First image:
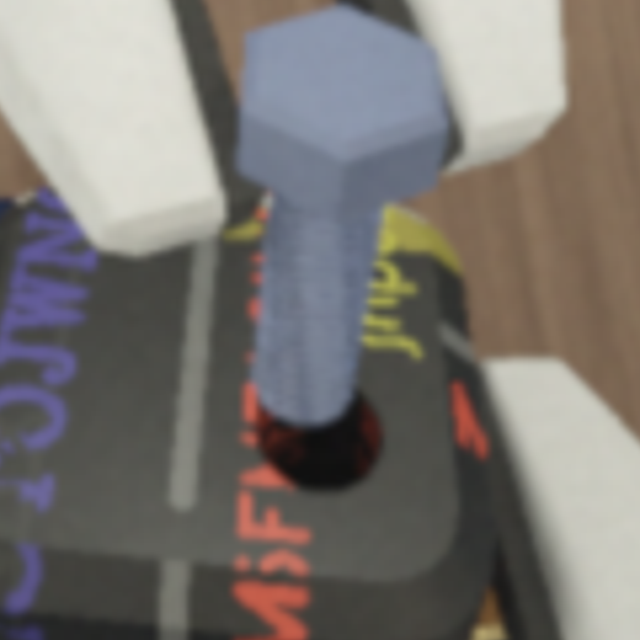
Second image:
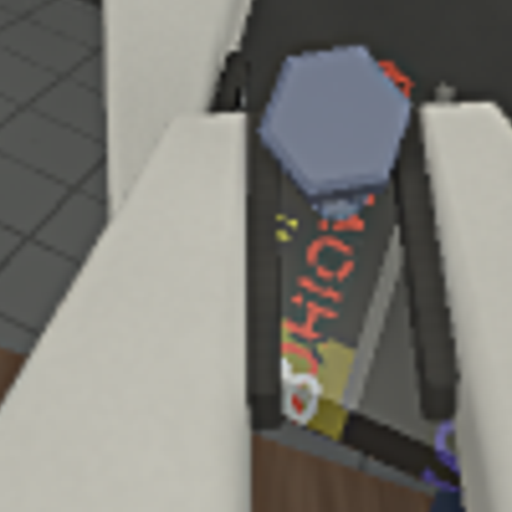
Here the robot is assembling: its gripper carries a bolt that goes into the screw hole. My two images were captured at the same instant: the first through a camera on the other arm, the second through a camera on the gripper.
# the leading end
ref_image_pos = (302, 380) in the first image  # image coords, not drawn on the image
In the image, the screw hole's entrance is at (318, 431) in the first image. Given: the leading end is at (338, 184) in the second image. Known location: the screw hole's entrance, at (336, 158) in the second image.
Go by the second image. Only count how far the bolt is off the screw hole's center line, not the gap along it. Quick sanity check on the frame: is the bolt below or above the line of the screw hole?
Below
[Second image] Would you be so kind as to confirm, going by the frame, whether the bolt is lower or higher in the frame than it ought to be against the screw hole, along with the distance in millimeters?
Lower, 2.4 mm
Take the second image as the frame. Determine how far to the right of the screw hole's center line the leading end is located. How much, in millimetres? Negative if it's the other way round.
+0.1
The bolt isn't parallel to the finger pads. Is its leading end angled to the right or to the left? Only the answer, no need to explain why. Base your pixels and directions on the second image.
Right
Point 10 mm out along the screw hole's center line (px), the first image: (328, 324)
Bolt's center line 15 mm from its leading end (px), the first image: (325, 206)
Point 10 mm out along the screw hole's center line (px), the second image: (339, 132)
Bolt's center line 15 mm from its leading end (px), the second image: (336, 146)
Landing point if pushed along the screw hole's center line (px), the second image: (337, 187)
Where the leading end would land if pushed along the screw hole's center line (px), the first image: (301, 394)
